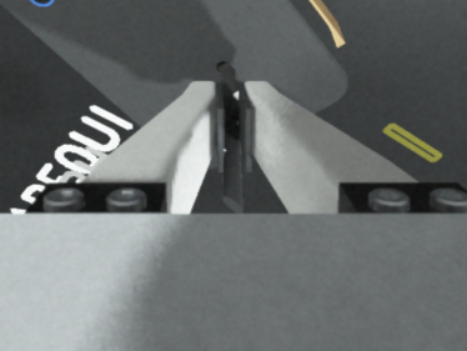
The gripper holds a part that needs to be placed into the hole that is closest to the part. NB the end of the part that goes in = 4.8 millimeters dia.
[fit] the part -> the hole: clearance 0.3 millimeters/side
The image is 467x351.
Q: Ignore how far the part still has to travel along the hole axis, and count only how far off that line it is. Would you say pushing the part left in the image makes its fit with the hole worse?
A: No
